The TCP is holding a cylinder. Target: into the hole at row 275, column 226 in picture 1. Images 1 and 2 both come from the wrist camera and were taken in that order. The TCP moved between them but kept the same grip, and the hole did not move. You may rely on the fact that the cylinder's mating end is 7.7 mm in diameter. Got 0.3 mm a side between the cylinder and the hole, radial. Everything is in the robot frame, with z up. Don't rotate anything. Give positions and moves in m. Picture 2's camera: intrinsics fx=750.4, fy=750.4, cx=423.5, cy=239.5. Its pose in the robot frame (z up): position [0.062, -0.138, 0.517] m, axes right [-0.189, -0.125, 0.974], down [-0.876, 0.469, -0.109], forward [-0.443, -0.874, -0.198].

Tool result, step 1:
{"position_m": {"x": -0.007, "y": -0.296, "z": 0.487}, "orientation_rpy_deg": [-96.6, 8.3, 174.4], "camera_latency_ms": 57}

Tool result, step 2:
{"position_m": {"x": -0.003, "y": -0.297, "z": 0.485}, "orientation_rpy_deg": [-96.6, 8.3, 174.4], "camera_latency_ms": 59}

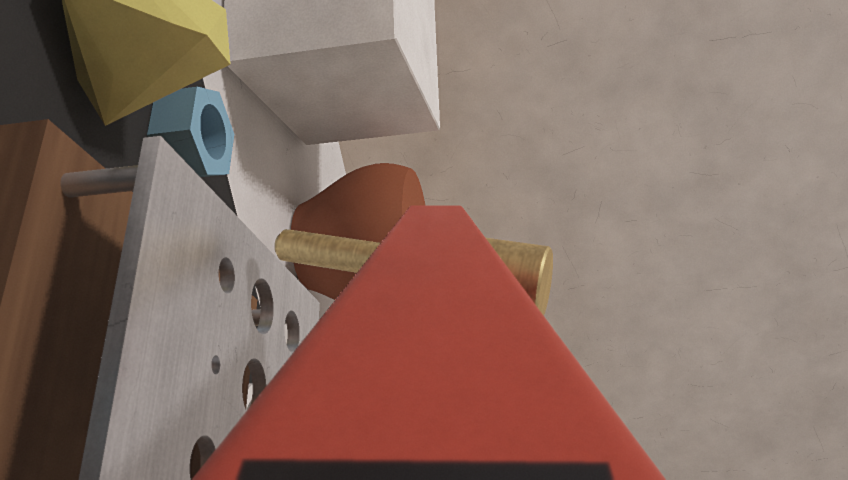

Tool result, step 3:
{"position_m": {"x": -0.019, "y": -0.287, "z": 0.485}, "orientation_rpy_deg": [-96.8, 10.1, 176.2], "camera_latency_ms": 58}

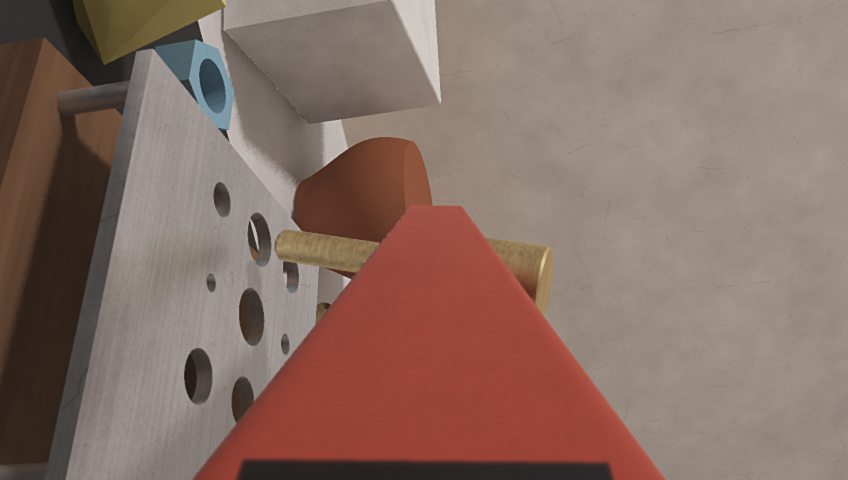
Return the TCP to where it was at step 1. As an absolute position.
{"x": -0.007, "y": -0.296, "z": 0.487}
